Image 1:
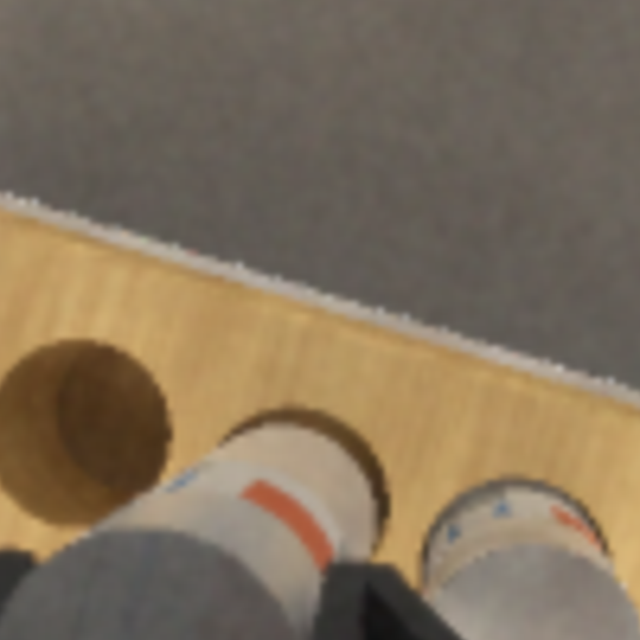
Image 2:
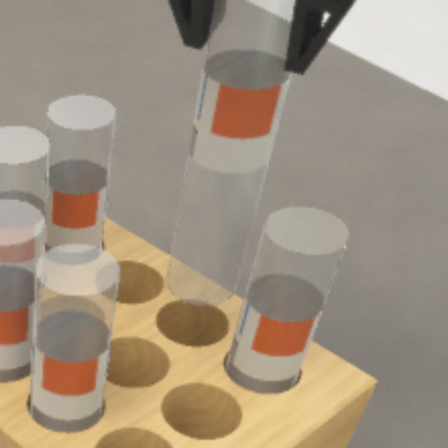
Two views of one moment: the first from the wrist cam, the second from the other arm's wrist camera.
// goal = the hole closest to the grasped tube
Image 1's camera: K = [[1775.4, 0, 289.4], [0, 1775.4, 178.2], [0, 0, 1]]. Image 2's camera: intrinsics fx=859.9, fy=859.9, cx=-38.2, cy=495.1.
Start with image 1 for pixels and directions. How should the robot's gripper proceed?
It's lined up and straight, so push it straight in.
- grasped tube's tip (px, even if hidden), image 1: [282, 519]
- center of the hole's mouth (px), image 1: [293, 503]
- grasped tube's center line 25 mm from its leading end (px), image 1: [252, 556]
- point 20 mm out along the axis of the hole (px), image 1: [274, 529]
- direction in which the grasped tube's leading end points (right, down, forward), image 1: [0.10, 0.06, 0.99]
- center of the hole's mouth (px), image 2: [192, 322]
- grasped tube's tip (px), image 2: [200, 286]
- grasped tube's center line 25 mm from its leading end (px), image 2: [218, 203]
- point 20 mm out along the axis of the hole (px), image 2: [205, 262]
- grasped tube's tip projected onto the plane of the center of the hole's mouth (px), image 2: [192, 322]
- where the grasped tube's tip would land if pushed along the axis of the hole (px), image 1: [293, 503]
